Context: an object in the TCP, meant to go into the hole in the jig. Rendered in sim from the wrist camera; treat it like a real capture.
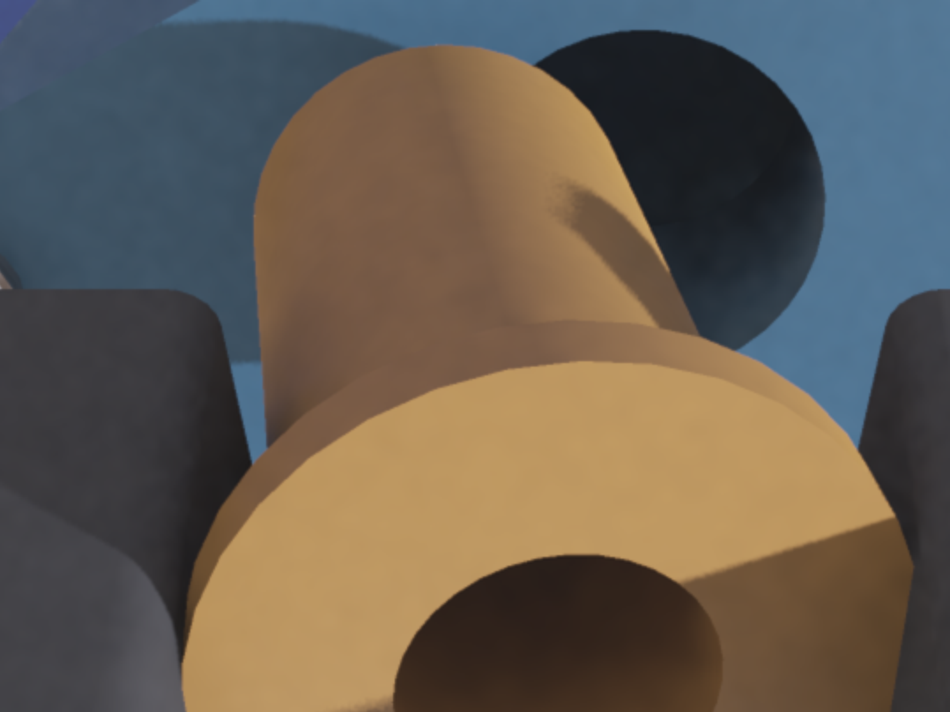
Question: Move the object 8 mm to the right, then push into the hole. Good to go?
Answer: No. Tilt the object's rear end 12.0° to the left, pivoting on its tip. Then make that move, and slide it straight in.
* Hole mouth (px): [641, 214]
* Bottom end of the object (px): [442, 232]
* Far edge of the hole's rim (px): [614, 374]
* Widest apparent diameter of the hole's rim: 365 px
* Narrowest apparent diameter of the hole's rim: 344 px
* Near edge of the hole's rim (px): [671, 31]
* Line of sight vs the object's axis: 25.4°
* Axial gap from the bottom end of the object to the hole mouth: 3 mm
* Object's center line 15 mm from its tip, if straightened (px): [394, 436]
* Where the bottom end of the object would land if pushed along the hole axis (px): [450, 197]
